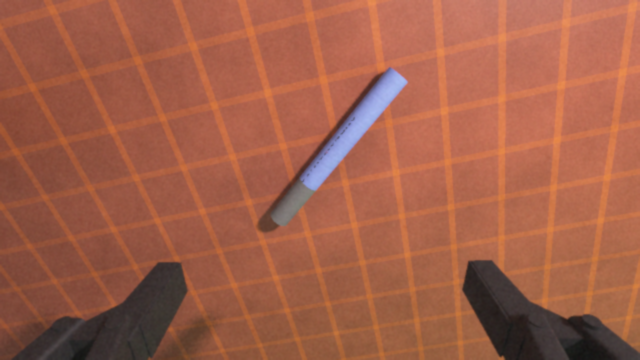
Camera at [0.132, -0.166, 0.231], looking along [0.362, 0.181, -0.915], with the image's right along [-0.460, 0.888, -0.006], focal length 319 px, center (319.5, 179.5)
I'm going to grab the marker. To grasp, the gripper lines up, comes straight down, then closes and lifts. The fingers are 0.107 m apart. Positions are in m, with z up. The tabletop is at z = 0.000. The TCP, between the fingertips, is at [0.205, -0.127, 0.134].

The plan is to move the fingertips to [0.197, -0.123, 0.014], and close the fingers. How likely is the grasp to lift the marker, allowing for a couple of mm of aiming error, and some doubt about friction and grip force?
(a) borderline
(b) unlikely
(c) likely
b
